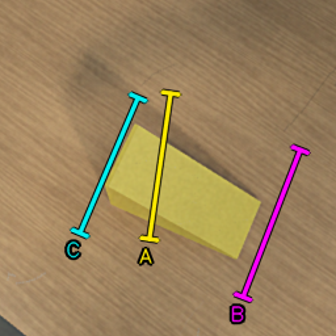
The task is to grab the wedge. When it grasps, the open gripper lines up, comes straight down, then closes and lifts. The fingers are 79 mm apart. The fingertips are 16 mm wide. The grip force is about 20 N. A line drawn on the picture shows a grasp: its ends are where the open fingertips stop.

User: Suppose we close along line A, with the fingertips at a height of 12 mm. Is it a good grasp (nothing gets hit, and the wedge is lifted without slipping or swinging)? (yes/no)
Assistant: yes
